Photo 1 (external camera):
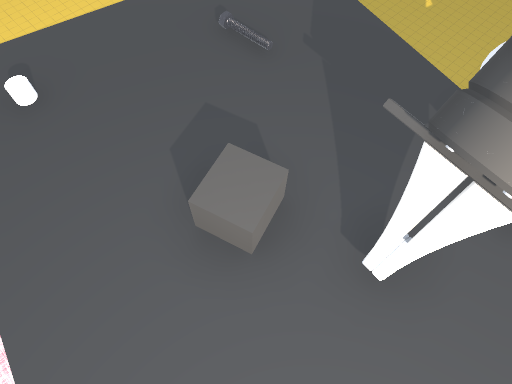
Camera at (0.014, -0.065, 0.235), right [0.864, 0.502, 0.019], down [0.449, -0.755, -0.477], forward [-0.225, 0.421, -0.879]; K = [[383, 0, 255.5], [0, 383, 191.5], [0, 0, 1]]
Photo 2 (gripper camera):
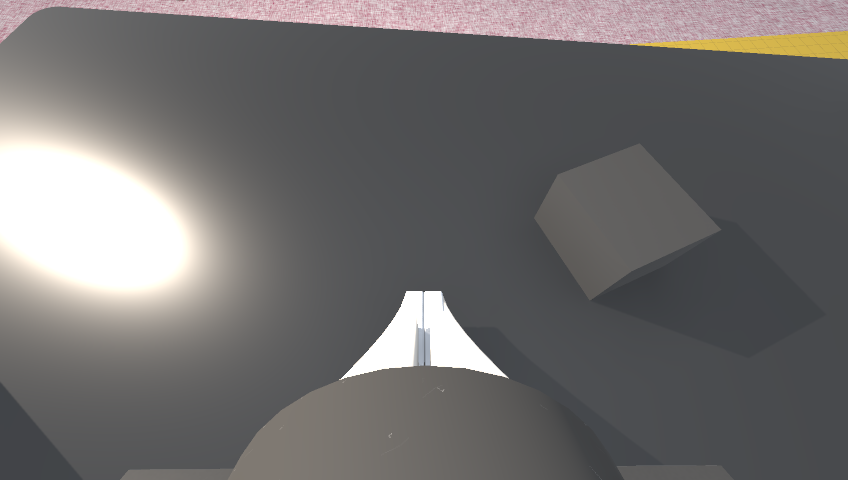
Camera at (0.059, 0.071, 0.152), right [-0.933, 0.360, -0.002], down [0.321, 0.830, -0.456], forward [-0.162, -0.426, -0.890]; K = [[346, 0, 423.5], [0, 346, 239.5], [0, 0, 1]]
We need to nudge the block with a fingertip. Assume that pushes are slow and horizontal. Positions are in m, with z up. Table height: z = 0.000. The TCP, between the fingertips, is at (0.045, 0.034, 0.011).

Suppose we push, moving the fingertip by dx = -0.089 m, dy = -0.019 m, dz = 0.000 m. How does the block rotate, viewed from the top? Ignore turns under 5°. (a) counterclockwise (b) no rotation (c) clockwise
c

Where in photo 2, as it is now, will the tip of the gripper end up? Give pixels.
(581, 207)

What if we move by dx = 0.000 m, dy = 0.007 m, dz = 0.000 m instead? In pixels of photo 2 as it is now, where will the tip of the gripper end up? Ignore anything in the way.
(429, 323)

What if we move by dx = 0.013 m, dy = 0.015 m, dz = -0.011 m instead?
(408, 358)

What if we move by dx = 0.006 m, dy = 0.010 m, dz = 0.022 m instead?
(418, 322)
